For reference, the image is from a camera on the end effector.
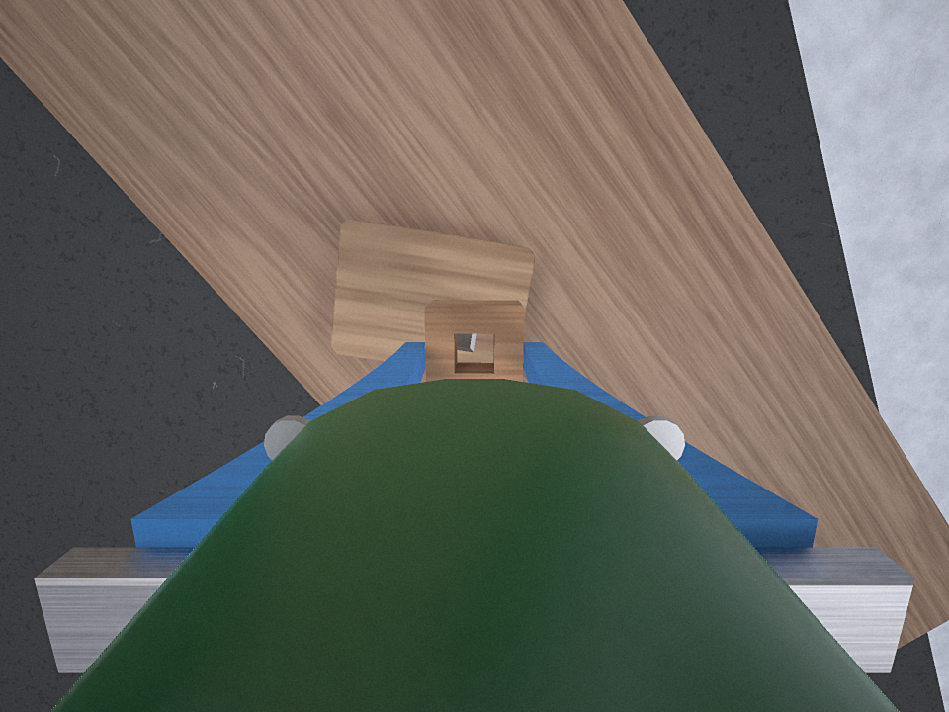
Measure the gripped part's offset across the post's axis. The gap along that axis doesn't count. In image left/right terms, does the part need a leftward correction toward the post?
Yes
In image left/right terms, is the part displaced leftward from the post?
No
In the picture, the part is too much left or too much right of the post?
Too much right
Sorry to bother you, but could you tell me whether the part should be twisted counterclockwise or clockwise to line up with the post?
Clockwise
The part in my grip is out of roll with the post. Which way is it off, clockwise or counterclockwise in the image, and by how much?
Counterclockwise, by 9°.
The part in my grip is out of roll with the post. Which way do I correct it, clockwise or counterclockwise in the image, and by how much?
Clockwise, by 9°.
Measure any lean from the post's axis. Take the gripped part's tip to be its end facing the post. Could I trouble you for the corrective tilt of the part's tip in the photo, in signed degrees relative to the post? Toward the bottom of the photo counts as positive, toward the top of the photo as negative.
-2°
